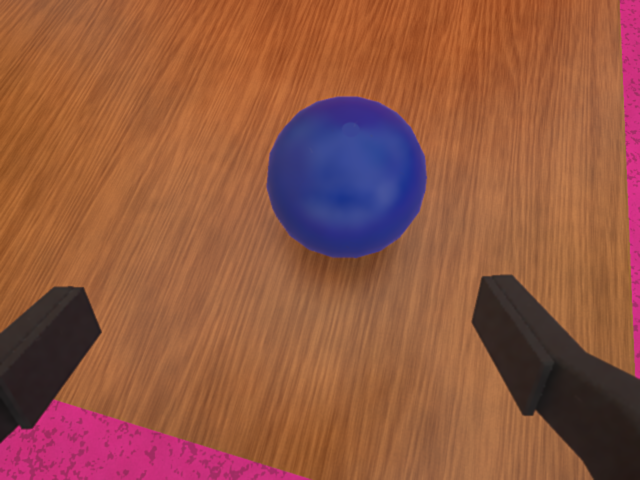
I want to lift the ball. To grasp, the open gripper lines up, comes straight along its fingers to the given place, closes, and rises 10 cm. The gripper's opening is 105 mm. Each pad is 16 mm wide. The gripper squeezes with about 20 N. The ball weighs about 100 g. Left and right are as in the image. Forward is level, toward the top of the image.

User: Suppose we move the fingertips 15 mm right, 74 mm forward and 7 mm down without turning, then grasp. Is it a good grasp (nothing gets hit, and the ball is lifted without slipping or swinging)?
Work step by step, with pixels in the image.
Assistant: Open fingertips: (192, 110) and (479, 103)
Their height above the table: 70 mm
Way in: clear.
The fingers overlap it by 9 mm from their tips.
They meet a corner or a slope.
That's too steep for friction to hold.
Answer: No.

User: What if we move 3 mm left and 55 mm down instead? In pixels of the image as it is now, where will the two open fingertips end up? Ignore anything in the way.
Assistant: (164, 334) and (418, 327)

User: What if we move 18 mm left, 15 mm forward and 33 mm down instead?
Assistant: (106, 287) and (386, 279)

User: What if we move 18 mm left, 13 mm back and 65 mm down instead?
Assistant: (132, 368) and (379, 361)

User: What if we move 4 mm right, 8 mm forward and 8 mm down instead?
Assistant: (126, 288) and (474, 278)
